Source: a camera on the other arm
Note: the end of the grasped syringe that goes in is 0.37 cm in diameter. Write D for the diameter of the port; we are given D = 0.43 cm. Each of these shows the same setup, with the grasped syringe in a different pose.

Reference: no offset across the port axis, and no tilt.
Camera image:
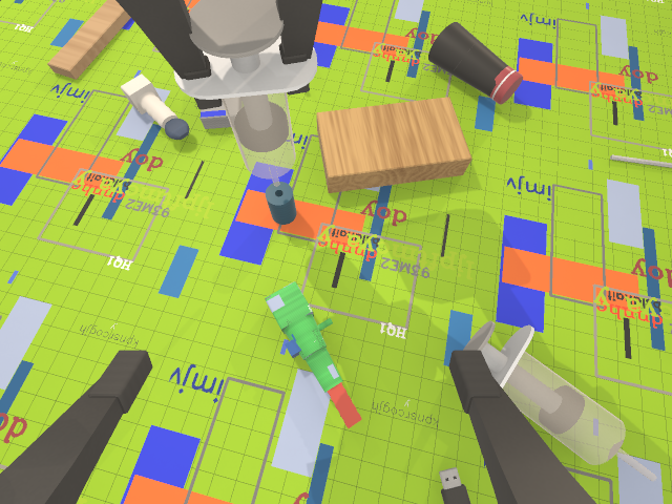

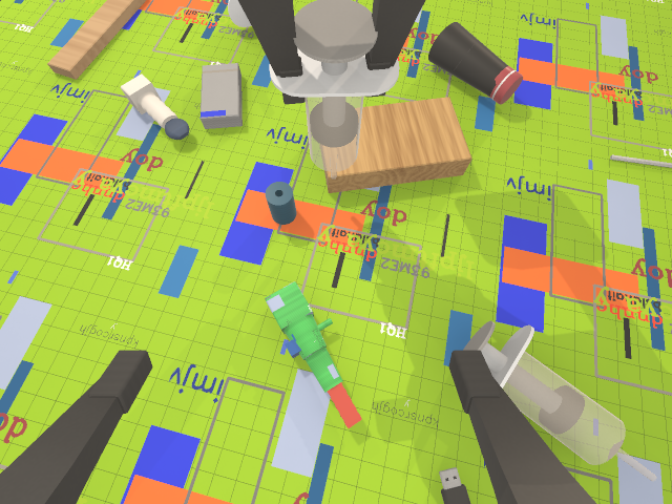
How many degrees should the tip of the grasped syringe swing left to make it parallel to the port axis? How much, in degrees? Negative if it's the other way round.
0
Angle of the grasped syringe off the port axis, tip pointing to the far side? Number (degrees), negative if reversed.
1
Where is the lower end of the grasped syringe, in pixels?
[333, 176]
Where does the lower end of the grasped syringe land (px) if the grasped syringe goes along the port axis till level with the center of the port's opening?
[333, 177]
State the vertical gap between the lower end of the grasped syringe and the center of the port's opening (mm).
0.2 mm

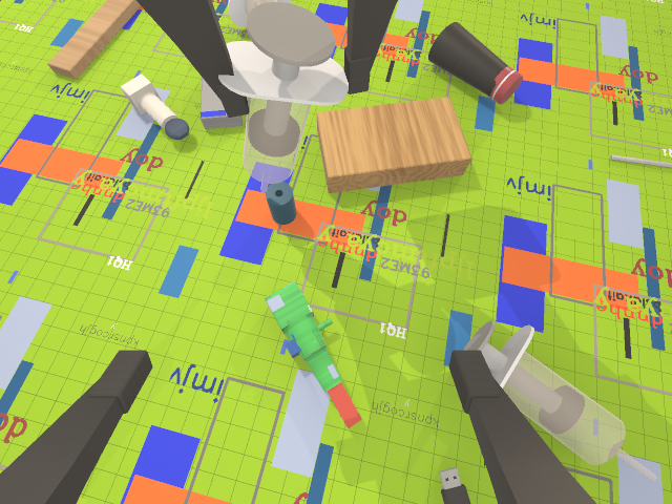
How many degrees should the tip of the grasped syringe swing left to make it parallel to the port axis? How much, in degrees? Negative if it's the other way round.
-16
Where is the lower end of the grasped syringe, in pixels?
[263, 190]
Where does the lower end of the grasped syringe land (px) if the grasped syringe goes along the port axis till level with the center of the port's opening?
[265, 195]
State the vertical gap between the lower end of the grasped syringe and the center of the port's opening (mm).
5.0 mm

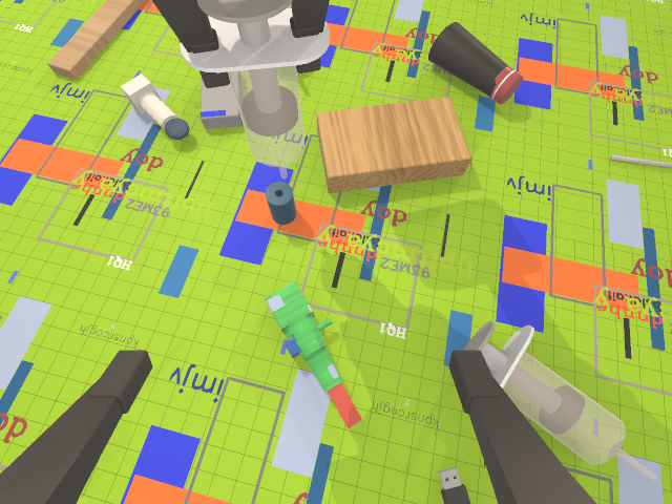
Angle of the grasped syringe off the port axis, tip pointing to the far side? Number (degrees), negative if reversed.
-3
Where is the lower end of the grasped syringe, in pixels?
[284, 176]
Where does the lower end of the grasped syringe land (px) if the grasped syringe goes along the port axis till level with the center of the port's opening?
[287, 193]
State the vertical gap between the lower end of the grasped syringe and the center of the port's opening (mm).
15.8 mm

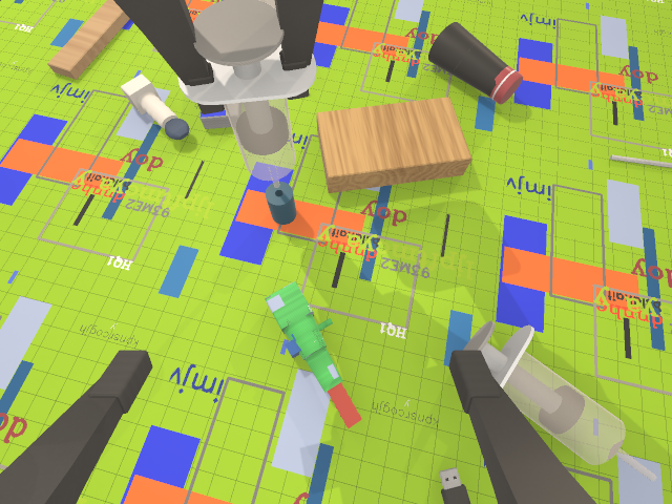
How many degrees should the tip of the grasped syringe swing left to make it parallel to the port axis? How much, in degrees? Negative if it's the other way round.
0
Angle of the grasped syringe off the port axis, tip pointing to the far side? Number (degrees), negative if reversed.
0
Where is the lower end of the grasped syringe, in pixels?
[277, 185]
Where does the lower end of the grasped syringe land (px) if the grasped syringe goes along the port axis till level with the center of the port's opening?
[278, 190]
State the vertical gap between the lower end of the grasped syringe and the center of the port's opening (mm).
4.6 mm

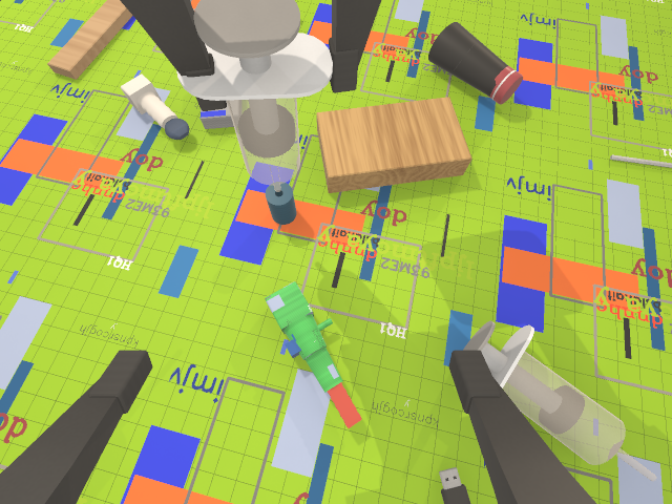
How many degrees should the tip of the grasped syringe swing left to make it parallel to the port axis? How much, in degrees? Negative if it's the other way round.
-2
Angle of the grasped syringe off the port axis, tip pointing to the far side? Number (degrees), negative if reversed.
1
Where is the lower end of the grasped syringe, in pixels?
[277, 189]
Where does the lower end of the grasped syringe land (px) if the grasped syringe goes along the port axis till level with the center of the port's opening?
[281, 205]
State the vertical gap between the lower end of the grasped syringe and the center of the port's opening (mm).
15.7 mm
